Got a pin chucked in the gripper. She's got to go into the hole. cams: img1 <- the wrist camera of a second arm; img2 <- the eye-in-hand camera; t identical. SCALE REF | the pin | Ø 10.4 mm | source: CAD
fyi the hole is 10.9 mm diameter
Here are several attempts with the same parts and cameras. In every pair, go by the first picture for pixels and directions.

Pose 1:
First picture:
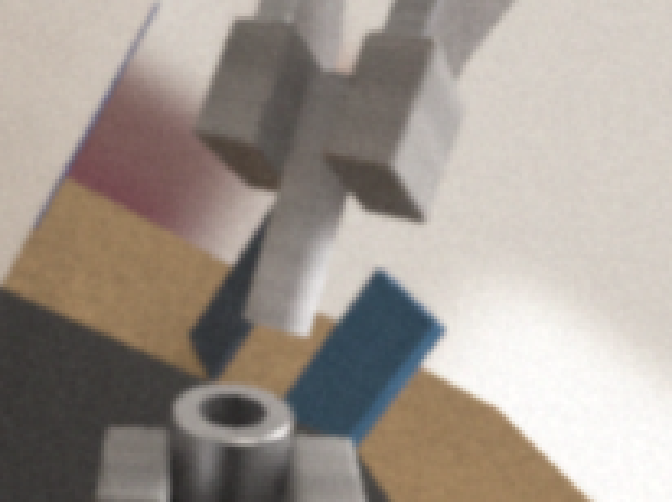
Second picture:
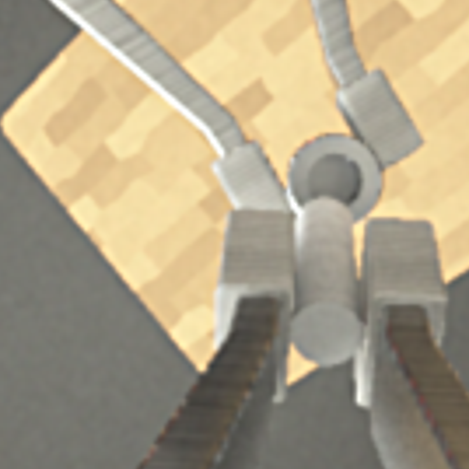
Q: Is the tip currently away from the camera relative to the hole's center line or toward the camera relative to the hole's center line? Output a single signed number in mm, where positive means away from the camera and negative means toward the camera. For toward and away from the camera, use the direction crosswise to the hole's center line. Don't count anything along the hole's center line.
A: +5.7
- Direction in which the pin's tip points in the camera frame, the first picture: [-0.25, 0.95, 0.18]
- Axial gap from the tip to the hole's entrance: 12.5 mm

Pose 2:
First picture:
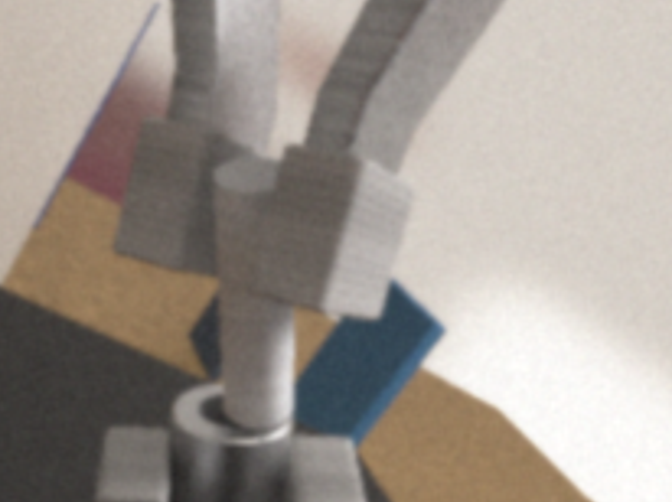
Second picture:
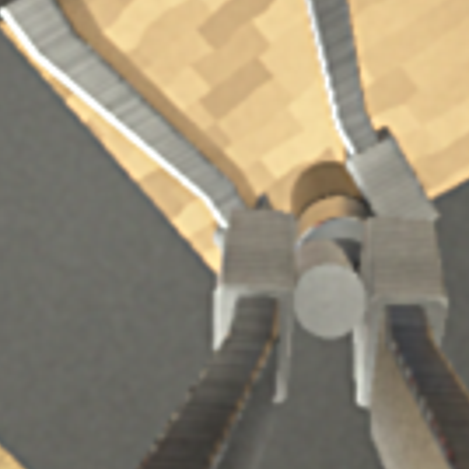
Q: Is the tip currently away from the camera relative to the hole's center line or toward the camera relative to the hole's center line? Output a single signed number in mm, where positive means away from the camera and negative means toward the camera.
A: -2.4
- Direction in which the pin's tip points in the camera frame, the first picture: [0.07, 0.79, 0.61]
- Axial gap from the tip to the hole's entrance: 2.5 mm

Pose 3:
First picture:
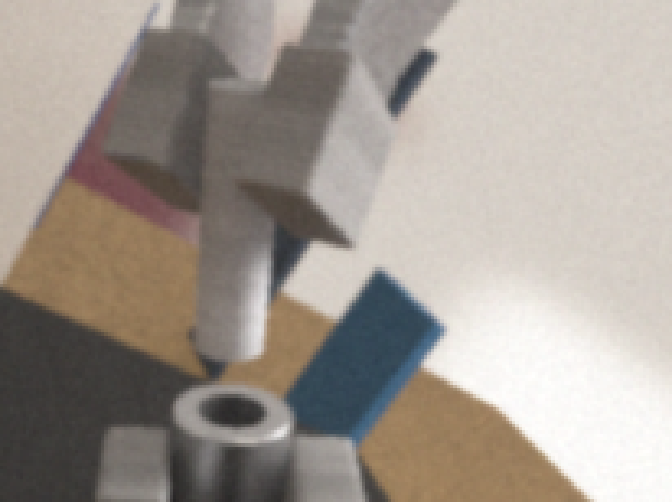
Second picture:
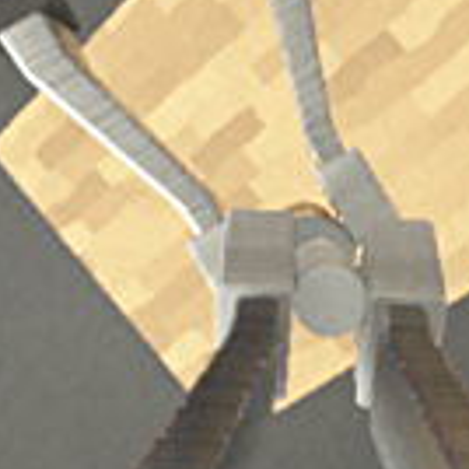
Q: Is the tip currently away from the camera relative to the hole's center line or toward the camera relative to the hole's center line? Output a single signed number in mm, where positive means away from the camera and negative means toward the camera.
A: -0.2
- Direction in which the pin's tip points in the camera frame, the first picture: [-0.04, 0.89, 0.46]
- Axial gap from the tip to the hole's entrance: 11.0 mm

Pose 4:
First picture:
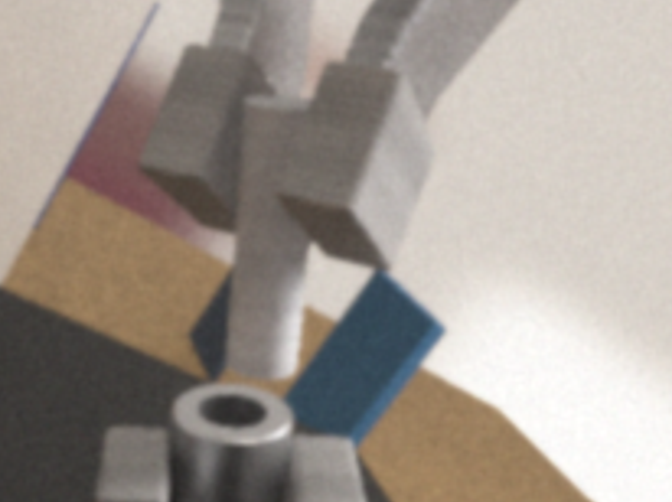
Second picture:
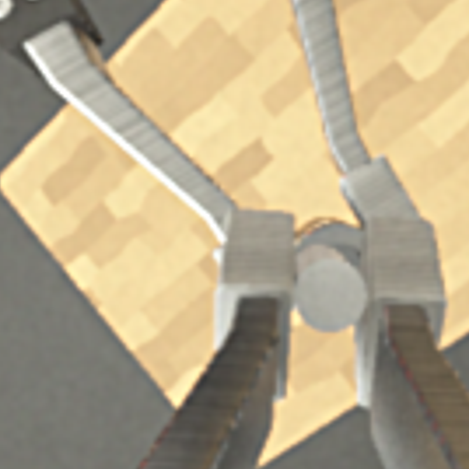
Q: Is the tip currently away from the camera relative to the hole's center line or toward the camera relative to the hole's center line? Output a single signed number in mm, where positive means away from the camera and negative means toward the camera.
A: -2.1
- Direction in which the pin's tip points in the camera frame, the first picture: [-0.04, 0.89, 0.46]
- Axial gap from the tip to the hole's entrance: 9.5 mm

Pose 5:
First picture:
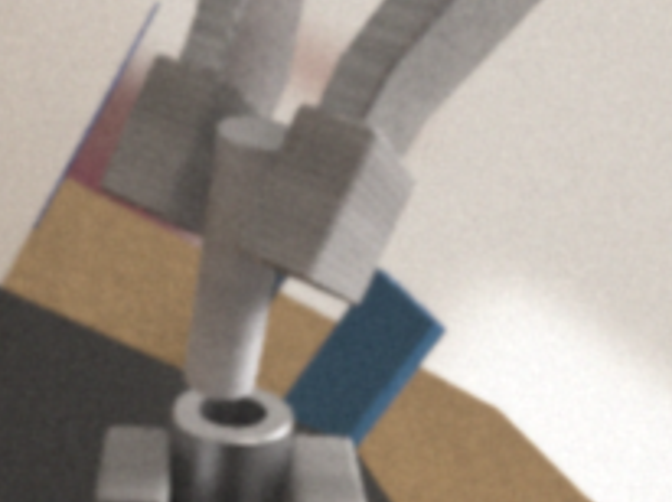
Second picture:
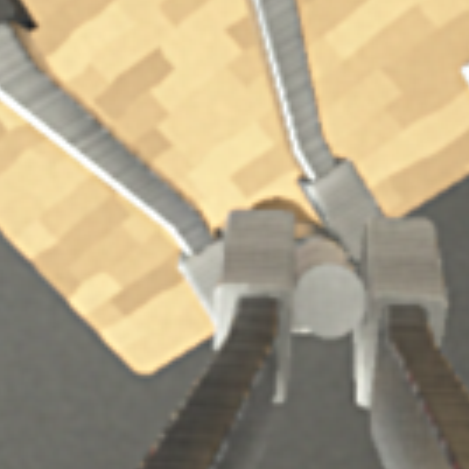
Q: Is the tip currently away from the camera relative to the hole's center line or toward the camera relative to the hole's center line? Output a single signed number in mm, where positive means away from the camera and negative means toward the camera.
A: -4.6
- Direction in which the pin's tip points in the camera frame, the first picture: [-0.11, 0.79, 0.60]
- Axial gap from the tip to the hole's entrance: 7.8 mm
